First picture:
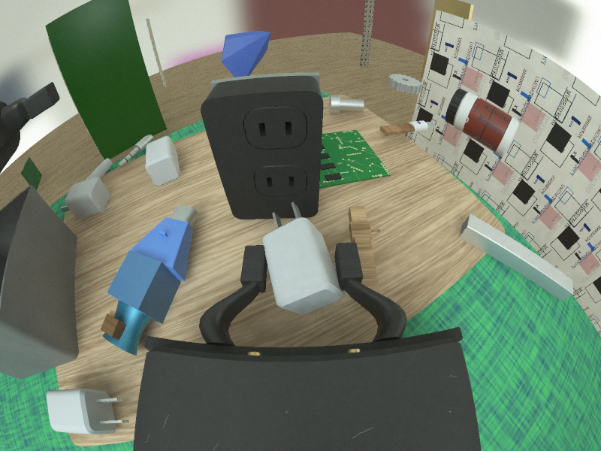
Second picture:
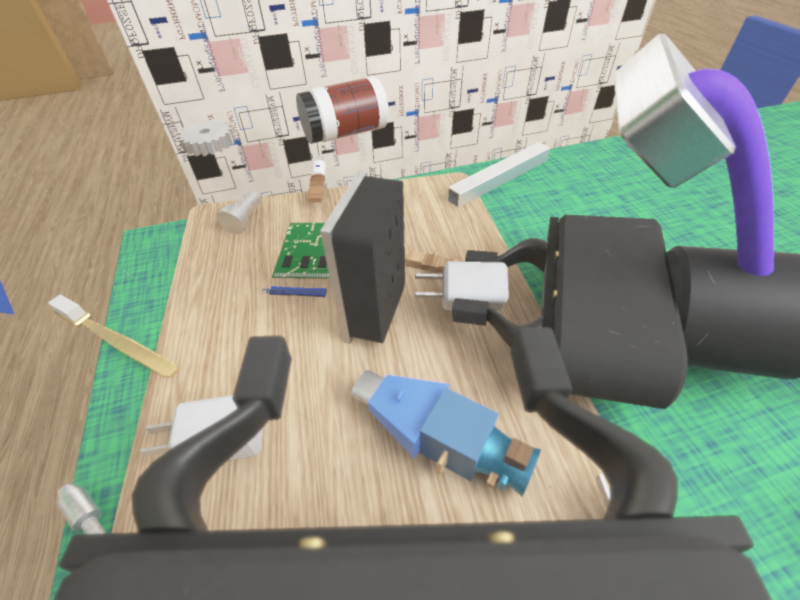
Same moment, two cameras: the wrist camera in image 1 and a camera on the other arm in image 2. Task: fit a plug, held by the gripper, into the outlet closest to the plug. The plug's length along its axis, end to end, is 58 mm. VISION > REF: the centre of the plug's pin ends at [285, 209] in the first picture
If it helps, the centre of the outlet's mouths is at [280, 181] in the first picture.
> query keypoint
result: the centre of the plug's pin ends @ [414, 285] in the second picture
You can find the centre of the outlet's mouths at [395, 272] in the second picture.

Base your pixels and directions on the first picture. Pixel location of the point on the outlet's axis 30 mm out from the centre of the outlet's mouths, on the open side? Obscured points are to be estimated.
[278, 222]
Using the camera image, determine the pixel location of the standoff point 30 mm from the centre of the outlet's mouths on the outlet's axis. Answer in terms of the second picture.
[441, 280]
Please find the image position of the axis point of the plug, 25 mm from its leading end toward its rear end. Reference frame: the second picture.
[453, 286]
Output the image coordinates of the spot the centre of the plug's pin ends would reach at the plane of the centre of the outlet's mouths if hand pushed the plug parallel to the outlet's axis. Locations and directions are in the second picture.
[396, 282]
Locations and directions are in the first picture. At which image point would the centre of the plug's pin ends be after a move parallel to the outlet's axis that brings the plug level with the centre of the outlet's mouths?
[285, 194]
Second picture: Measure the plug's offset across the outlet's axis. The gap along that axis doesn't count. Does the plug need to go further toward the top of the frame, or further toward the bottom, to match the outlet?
Further toward the top
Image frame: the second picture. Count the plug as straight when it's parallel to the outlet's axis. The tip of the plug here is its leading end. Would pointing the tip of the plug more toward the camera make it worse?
Yes
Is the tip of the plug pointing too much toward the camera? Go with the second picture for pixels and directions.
Yes
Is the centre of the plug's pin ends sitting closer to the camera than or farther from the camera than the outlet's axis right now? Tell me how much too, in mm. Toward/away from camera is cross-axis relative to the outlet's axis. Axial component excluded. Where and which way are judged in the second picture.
9 mm farther
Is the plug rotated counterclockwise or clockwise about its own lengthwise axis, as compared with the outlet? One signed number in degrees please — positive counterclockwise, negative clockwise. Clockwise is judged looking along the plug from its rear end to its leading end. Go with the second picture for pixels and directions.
+25
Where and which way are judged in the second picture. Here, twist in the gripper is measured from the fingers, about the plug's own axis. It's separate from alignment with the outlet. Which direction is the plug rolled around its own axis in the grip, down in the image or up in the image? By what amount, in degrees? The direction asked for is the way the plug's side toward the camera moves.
25° down
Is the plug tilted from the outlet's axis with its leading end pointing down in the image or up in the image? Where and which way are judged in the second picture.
down
